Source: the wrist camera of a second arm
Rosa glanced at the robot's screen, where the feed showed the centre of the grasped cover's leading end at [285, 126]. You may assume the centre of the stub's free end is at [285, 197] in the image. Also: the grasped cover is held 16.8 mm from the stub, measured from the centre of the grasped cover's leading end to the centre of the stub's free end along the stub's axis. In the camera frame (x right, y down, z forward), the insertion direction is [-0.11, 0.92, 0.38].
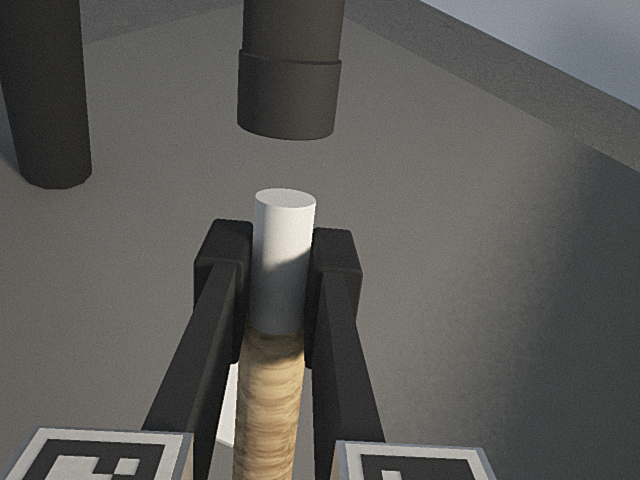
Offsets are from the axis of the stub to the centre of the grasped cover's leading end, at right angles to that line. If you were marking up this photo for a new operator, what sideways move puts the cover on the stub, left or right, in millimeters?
Right, 1.3 mm

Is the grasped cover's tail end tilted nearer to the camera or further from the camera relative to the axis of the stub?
Nearer

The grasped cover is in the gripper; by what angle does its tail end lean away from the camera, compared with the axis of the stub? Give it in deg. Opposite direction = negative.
-5

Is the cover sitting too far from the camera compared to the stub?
No

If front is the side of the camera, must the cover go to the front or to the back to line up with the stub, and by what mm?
To the back, 4.7 mm.
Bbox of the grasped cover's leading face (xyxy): [237, 114, 333, 141]
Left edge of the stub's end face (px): [255, 194]
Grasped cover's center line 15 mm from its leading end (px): [291, 49]
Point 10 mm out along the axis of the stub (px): [289, 154]
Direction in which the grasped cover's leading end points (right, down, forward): [-0.11, 0.88, 0.46]
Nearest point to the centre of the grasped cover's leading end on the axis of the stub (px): [292, 123]
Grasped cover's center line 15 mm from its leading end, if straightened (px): [291, 48]
